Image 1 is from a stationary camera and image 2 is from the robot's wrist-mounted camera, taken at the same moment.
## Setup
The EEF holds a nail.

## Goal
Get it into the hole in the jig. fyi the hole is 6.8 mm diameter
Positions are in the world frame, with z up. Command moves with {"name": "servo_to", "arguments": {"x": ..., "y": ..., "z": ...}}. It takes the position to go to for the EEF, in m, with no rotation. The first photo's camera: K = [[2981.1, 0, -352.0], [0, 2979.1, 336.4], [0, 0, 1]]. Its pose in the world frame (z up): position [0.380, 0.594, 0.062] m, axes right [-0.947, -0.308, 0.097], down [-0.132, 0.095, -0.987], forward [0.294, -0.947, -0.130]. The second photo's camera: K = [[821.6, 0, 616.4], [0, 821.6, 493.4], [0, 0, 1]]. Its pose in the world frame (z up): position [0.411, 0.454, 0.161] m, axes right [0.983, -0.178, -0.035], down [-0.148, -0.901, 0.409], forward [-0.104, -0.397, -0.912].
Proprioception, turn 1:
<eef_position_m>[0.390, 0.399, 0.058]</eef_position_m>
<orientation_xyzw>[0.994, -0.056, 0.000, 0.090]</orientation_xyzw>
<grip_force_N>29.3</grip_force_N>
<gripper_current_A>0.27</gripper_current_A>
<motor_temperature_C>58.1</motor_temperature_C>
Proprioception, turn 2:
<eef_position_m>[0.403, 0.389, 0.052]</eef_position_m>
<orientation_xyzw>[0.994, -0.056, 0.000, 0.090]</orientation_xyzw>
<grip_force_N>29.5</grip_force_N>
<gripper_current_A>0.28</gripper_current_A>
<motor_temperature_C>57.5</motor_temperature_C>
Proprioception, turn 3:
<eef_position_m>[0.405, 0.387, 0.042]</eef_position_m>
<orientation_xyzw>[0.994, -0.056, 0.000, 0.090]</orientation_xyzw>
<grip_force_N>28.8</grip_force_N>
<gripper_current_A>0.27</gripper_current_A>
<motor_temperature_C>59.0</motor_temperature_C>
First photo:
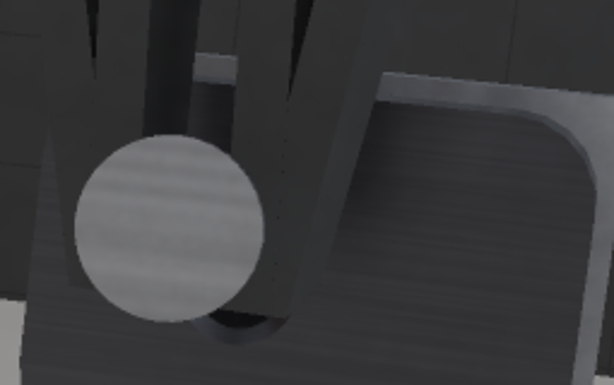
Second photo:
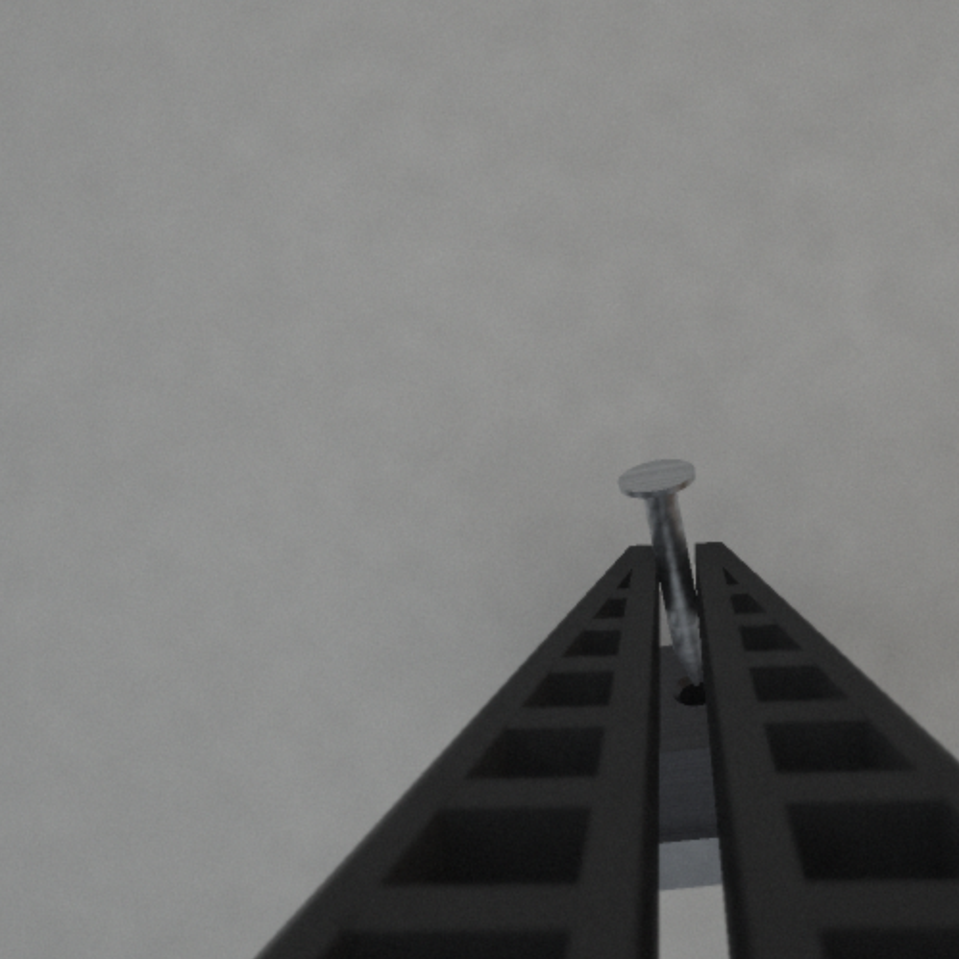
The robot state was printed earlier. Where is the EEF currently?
[0.405, 0.387, 0.042]

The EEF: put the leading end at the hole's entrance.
{"name": "servo_to", "arguments": {"x": 0.405, "y": 0.380, "z": 0.035}}

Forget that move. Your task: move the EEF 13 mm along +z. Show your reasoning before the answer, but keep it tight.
Now at [0.405, 0.387, 0.042]
Move by [0.000, 0.000, 0.013]
x: 0.405 + 0.000 = 0.405
y: 0.387 + 0.000 = 0.387
z: 0.042 + 0.013 = 0.055
Answer: {"name": "servo_to", "arguments": {"x": 0.405, "y": 0.387, "z": 0.055}}
